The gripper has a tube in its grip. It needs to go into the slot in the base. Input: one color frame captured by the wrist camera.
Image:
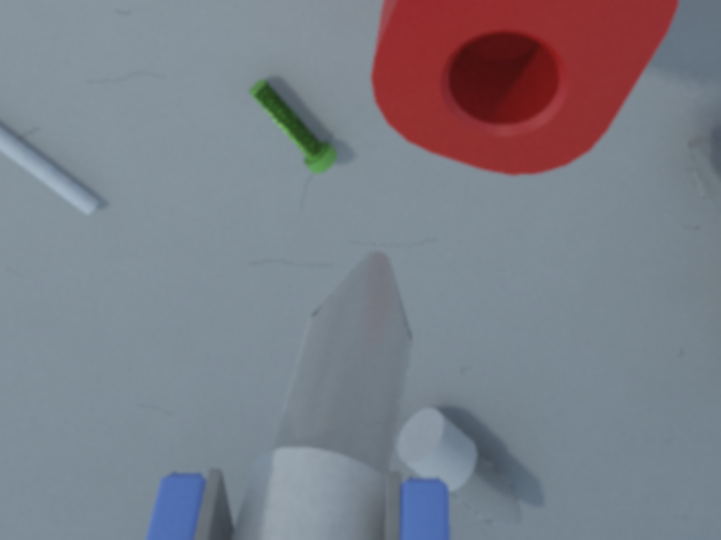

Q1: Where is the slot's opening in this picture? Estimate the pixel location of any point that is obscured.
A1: (503, 84)
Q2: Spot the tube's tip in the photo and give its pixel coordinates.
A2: (378, 259)
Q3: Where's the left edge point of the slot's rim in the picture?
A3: (448, 83)
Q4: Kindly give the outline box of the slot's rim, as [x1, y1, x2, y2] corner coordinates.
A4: [448, 36, 560, 129]
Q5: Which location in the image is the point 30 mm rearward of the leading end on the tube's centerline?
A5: (315, 524)
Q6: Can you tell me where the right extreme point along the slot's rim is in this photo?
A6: (560, 86)
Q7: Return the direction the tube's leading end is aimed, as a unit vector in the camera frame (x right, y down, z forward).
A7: [0.19, -0.61, 0.77]
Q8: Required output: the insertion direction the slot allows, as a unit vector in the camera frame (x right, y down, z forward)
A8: [0.08, -0.52, 0.85]
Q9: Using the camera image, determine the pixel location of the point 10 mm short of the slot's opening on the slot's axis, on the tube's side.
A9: (507, 131)
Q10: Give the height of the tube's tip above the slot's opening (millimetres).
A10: 20.4 mm
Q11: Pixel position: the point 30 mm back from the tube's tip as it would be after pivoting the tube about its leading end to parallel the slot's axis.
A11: (350, 507)
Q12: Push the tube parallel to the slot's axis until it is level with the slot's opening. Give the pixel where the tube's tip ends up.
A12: (390, 150)
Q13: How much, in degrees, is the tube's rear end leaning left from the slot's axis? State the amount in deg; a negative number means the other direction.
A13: 6.3
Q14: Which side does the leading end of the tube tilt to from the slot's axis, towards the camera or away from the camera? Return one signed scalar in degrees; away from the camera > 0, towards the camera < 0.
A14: -6.8
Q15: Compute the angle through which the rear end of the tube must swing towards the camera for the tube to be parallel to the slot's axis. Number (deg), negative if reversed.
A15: 6.8
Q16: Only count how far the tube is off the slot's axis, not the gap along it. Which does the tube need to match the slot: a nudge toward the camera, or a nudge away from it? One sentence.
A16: It needs a nudge toward the camera.
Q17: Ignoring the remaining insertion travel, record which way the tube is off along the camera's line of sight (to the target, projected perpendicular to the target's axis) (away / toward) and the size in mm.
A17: Away, 11.0 mm
